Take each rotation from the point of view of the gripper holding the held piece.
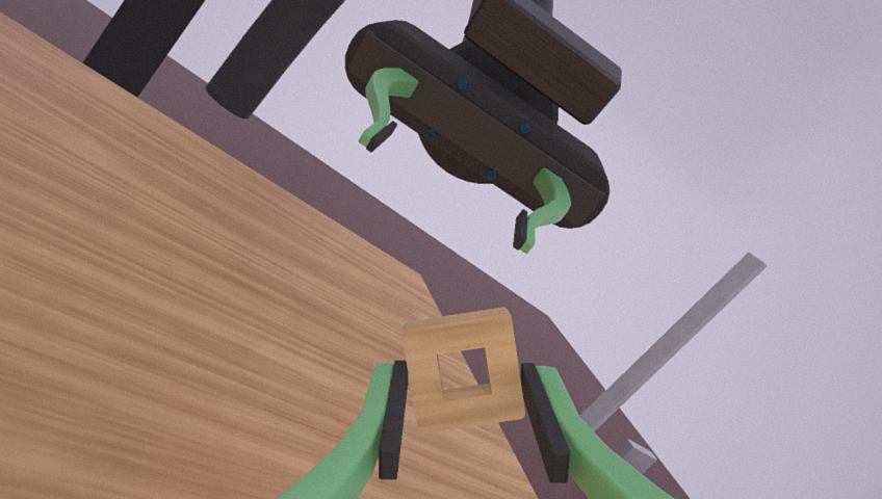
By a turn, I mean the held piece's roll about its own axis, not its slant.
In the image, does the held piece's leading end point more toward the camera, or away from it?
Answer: away

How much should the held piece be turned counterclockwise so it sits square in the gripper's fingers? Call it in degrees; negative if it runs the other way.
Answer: -10

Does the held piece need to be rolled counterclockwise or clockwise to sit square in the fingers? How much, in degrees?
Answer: clockwise, 10°
